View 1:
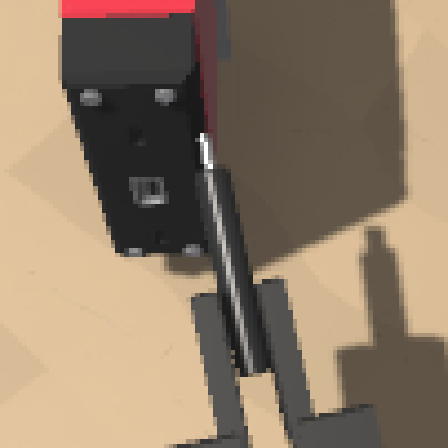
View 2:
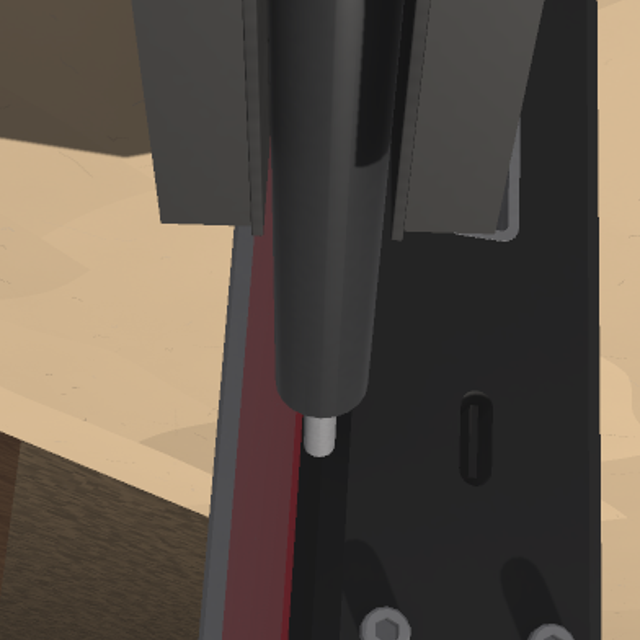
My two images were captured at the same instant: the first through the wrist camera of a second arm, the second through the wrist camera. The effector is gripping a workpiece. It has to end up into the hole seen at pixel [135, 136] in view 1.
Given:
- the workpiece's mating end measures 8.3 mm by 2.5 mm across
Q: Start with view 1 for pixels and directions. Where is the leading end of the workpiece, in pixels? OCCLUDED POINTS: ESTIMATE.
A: (204, 139)

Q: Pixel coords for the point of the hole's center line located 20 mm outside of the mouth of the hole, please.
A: (134, 229)

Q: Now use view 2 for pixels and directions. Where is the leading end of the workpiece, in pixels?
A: (320, 416)

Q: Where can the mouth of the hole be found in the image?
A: (476, 437)

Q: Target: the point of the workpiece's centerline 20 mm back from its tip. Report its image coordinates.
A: (326, 244)

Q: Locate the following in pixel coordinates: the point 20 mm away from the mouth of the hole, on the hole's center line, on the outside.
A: (569, 339)

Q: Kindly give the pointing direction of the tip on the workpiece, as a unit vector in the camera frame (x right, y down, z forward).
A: [0.00, 0.49, 0.87]

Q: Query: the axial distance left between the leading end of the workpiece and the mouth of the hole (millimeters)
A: 1.1 mm

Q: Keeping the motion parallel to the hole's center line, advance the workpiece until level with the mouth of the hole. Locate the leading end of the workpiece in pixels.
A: (317, 421)

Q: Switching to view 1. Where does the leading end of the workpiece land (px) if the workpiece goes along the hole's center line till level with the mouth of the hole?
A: (204, 134)

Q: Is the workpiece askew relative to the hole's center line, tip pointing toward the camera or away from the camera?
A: Toward

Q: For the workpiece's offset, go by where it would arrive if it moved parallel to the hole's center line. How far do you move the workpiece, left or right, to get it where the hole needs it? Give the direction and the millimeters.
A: 13.7 mm left

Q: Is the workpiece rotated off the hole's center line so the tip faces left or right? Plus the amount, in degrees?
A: Left, 12 deg

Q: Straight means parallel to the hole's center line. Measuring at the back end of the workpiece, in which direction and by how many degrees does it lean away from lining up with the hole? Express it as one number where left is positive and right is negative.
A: -12°

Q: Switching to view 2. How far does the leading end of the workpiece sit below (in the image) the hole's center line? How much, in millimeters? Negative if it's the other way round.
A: -0.6

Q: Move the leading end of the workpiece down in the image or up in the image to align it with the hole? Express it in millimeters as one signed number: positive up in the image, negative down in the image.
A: -0.6
